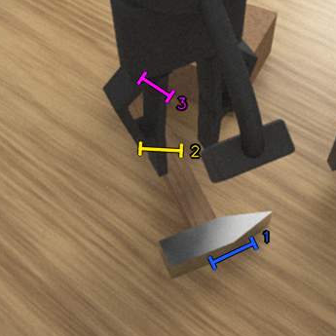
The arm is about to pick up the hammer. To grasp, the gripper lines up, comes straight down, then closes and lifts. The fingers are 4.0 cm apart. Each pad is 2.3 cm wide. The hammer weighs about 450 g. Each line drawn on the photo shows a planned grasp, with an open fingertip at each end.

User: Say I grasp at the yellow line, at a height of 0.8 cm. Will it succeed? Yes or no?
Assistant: No
